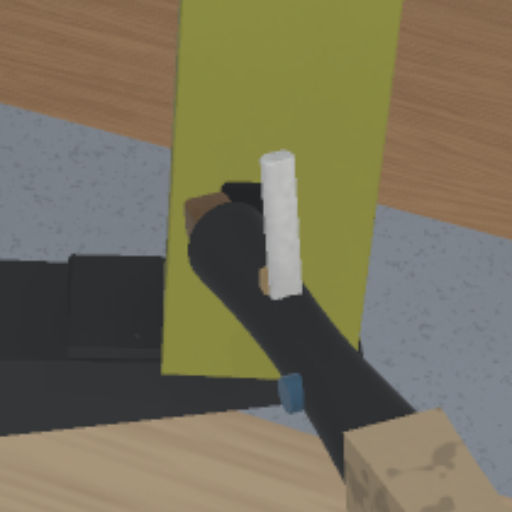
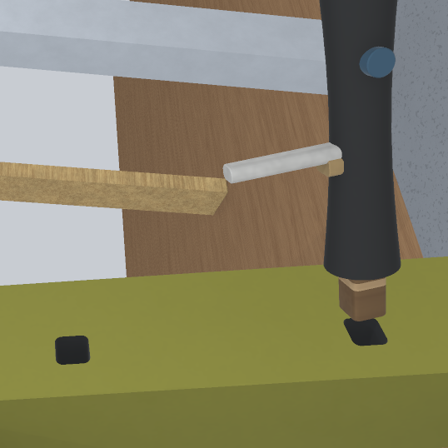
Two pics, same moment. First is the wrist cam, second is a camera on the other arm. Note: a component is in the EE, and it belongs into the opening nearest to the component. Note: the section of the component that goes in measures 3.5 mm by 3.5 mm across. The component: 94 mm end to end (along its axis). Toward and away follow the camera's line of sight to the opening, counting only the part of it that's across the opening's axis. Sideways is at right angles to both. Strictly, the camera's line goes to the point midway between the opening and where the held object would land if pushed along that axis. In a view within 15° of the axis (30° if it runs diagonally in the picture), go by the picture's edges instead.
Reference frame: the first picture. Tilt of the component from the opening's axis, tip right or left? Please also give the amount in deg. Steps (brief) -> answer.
Tip at [205, 214]
30 mm back along its center line: [351, 407]
If it were straight, that would be at [204, 454]
The difference has a component of 146.9 px right
At about 15.15 px/mm, that's 146.9 / 15.15 = 9.7 mm
Its rear end leans asin(9.7 / 30) = 19° that way, so its tip points left
Answer: left, 19°
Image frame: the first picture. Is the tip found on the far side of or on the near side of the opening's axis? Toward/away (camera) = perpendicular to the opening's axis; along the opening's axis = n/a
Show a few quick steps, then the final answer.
The first picture: tip at [205, 214], opening at [243, 202]
The second picture: tip at [362, 310], opening at [365, 331]
Let g be the gap along the axis, d the offset away from the first picture's camera, and s the offset to the right in the first picture
s ≈ -3.1 mm
In the first picture it looks 0.8 mm out along the axis: 0.52 g + 0.85 d + 0.02 s = 0.8
In the second picture it looks -0.9 mm across the axis (right is positive): 0.77 d - 0.64 s = -0.9
Solving: g = 7.8 mm, d = -3.7 mm
Answer: near side
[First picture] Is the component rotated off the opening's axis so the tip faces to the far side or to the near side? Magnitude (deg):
far side, 5°
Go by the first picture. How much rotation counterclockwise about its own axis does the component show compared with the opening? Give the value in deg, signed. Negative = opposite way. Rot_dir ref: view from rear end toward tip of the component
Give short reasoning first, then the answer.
Across its tip, its midline runs from [184, 219] to [226, 209]
Matched to the opening, that would run from [184, 216] to [226, 211]
So it's rolled about 7° counterclockwise
Answer: 7
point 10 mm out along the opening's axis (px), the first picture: [245, 269]
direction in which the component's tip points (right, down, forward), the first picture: [-0.32, -0.50, 0.80]
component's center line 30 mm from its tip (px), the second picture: [358, 22]
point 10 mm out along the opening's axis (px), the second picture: [387, 271]
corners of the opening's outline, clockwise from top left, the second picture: [341, 318], [375, 316], [390, 344], [354, 346]
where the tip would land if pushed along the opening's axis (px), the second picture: [345, 357]
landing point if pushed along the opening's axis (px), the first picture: [205, 163]
